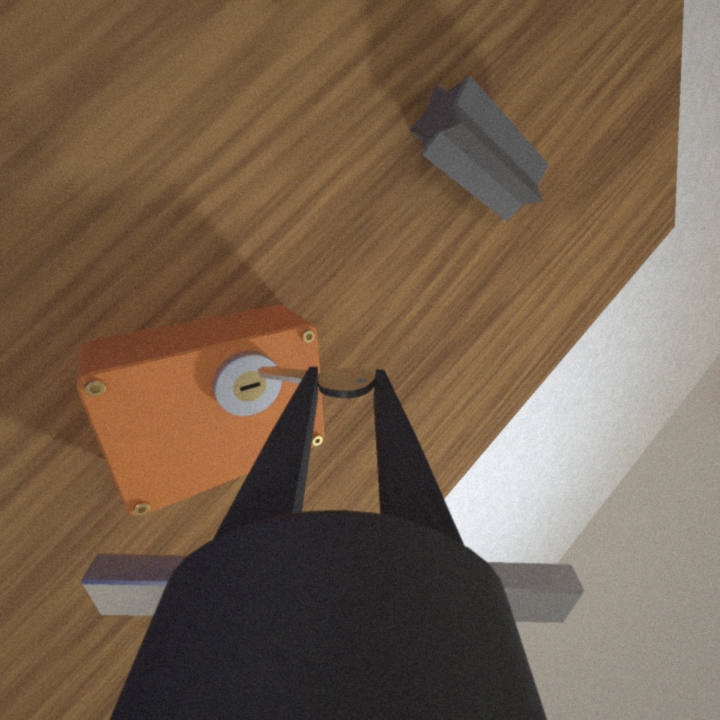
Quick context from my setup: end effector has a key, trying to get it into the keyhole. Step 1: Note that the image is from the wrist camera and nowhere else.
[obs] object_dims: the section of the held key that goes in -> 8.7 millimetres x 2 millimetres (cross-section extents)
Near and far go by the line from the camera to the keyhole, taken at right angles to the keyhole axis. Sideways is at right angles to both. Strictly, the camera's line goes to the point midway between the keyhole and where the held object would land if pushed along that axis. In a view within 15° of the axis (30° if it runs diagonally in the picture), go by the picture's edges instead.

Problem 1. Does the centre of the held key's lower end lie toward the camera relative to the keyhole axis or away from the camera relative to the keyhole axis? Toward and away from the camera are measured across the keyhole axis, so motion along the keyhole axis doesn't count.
toward

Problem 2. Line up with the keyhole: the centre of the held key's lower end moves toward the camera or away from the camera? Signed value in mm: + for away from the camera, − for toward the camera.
8.4

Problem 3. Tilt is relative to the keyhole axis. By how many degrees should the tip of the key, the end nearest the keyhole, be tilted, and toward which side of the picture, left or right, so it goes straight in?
32.0° to the right

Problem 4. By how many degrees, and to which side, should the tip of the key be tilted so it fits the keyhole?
32.0° to the right

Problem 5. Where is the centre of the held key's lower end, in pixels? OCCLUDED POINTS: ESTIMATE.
(260, 370)

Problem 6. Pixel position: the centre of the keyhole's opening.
(250, 386)

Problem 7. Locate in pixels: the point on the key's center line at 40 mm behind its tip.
(347, 382)

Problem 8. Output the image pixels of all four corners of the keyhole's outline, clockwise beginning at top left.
(239, 387), (259, 381), (260, 385), (240, 391)

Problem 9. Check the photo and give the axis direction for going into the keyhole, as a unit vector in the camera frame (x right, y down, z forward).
[-0.53, -0.37, 0.76]

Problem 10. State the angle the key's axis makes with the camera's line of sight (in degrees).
51.0°

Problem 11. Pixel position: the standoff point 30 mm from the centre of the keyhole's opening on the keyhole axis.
(275, 420)

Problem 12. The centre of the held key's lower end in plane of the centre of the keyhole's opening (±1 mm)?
no

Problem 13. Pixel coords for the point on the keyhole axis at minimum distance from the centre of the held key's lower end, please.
(256, 394)

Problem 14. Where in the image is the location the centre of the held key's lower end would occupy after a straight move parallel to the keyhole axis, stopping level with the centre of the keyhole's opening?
(253, 362)

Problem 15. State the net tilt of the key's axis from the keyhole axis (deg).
33.5°
